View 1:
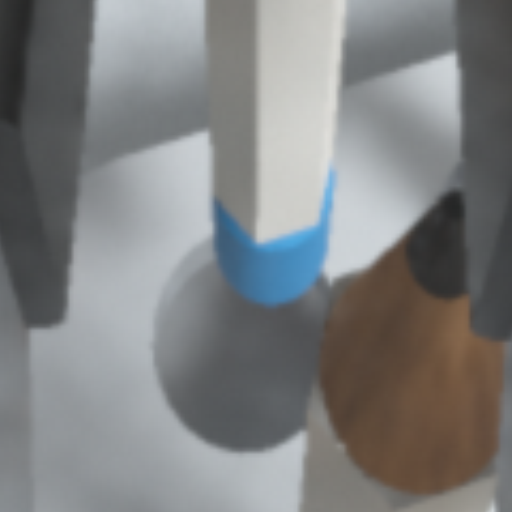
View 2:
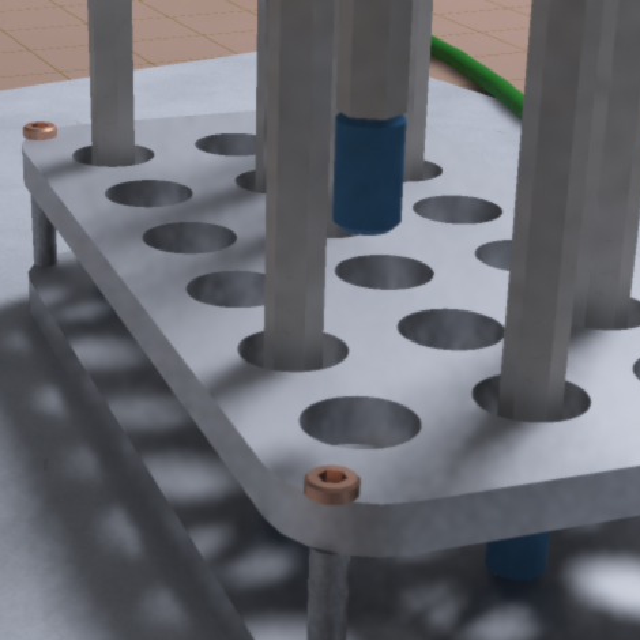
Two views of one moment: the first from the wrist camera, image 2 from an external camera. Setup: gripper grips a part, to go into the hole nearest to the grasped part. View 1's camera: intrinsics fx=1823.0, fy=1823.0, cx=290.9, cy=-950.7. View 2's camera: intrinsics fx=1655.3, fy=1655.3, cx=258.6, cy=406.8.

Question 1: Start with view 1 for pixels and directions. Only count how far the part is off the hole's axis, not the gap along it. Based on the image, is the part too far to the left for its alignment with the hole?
No

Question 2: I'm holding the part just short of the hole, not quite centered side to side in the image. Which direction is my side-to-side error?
Rightward.

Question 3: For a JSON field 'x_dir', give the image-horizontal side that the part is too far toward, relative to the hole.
right
